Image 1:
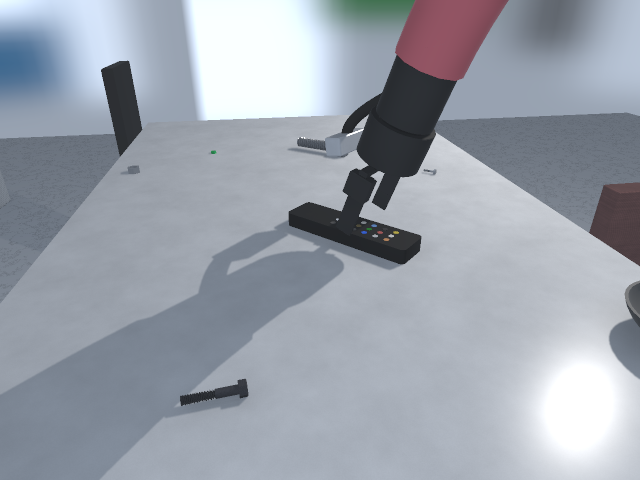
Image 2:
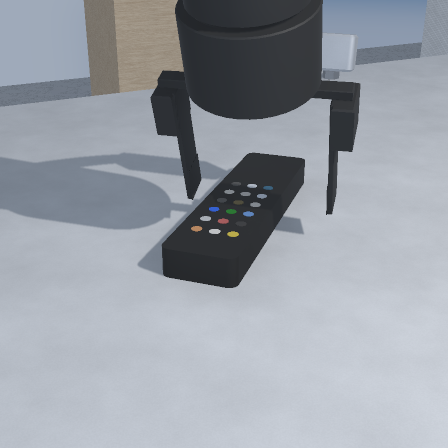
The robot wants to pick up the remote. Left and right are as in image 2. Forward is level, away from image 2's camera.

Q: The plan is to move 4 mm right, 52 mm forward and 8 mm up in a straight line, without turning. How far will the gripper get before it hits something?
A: All the way
